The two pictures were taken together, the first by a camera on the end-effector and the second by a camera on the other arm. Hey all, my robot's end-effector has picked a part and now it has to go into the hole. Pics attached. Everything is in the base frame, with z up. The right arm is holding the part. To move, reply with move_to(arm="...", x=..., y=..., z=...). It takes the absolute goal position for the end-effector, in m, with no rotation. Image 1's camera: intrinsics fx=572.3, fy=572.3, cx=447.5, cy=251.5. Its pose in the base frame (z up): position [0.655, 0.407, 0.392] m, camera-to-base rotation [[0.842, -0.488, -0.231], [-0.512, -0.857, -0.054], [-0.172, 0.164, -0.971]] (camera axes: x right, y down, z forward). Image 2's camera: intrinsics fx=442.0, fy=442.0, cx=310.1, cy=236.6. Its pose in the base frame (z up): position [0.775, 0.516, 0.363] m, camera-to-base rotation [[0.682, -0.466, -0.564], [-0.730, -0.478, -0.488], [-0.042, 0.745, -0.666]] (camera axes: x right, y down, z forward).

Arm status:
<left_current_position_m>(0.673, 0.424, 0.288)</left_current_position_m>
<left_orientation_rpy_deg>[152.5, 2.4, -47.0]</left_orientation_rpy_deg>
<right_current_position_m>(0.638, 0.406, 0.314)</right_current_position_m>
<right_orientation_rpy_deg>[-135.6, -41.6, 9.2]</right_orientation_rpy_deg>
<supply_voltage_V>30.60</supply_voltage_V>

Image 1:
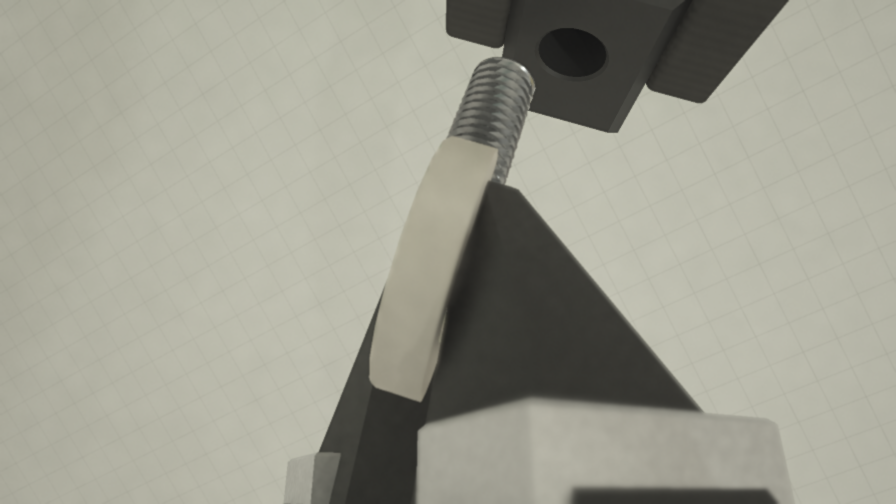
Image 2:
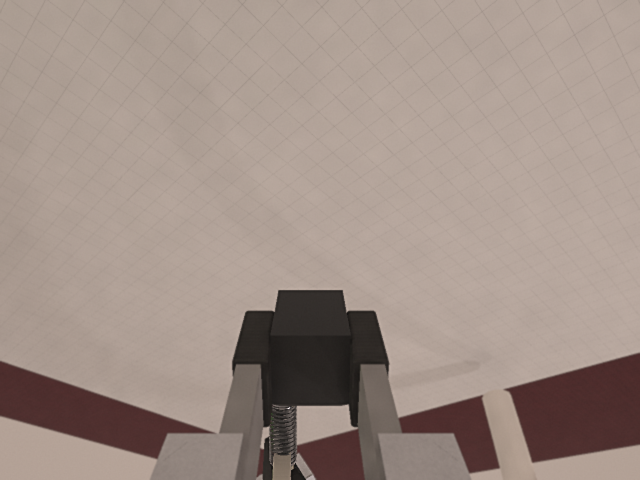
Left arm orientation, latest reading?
[152.5, 2.4, -47.0]
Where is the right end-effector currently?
(0.638, 0.406, 0.314)
